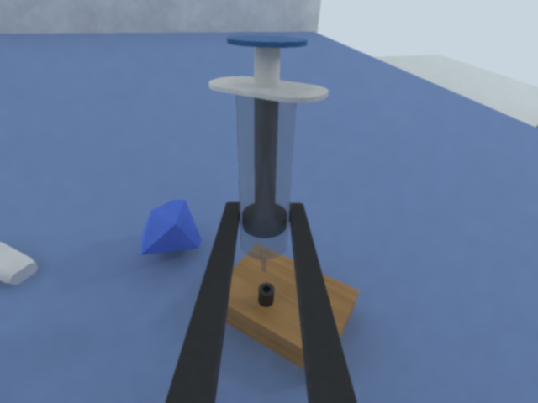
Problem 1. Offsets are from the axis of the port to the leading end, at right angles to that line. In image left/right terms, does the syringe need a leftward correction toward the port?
No
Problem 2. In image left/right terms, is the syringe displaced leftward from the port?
Yes
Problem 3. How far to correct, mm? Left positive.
-2 mm
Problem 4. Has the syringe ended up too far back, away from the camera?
Yes
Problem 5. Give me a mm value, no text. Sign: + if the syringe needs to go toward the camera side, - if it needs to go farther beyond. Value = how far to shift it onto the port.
3
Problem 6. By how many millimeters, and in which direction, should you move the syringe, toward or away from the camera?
3 mm toward the camera
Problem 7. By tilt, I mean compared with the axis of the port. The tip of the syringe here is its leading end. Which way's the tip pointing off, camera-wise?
Toward the camera.
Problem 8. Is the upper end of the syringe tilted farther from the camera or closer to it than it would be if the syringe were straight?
farther
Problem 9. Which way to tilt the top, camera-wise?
Toward the camera.
